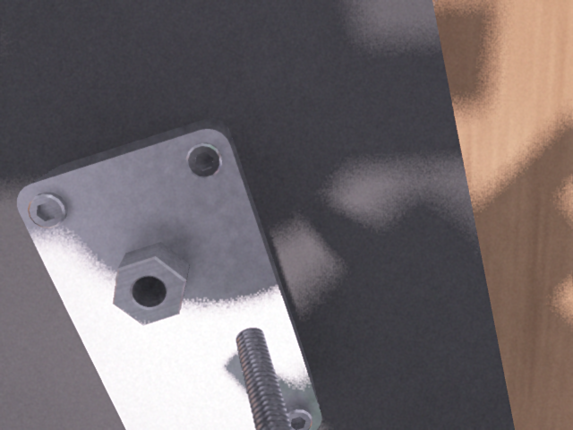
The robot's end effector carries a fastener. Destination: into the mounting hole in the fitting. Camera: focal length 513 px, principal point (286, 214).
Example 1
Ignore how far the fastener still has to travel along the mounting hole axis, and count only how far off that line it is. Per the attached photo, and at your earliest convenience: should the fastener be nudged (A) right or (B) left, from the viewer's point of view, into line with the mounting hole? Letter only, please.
B
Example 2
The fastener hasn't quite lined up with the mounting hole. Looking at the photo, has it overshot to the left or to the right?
It has overshot to the right.
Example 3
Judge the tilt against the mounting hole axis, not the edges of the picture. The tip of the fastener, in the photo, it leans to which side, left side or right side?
left
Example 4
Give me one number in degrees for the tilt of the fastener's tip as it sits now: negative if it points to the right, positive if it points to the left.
+12°
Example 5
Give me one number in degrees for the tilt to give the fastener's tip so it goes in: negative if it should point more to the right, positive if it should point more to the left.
-12°
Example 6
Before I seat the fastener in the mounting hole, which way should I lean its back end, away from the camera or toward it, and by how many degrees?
Toward the camera, by 18 degrees.
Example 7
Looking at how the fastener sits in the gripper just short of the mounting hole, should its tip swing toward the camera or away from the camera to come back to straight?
Its tip should swing 18° away from the camera.
